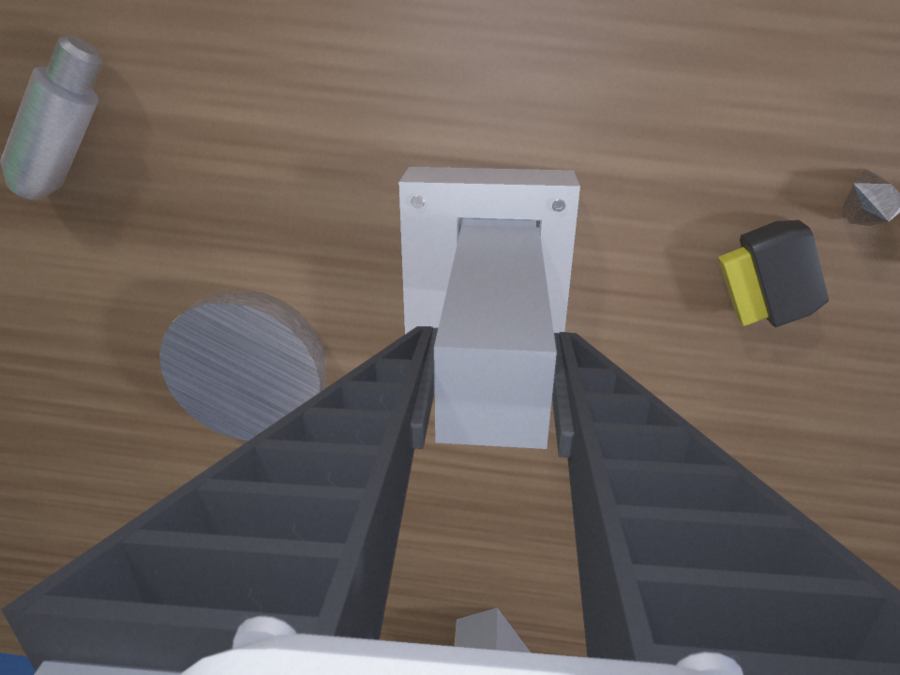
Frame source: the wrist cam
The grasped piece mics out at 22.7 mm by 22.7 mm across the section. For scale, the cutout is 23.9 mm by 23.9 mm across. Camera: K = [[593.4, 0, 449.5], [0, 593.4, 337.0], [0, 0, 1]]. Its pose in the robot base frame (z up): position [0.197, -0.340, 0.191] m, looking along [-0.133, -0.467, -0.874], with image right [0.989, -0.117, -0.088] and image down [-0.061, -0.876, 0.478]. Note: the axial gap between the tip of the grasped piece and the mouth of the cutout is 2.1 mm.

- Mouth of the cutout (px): [497, 258]
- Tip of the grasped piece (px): [498, 262]
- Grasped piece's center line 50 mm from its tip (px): [495, 342]
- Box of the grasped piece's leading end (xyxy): [460, 225, 539, 297]
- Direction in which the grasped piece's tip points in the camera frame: [0.09, -0.48, 0.87]
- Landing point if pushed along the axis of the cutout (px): [498, 259]
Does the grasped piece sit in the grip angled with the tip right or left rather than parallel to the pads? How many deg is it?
0 deg
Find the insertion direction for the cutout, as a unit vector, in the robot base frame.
[0.00, 0.00, -1.00]
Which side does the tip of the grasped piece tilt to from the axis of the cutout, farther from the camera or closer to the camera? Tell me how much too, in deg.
0 deg
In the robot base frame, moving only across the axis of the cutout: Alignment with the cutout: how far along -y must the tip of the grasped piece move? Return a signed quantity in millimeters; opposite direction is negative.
-0.5
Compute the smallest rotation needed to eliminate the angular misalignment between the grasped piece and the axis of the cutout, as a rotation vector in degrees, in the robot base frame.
[0, 0, 0]
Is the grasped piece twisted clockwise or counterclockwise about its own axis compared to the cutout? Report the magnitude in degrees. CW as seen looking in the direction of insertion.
0 deg
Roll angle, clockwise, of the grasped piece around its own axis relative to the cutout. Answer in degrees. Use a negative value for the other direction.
0
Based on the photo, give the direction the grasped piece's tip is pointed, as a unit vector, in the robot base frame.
[0.00, 0.00, -1.00]
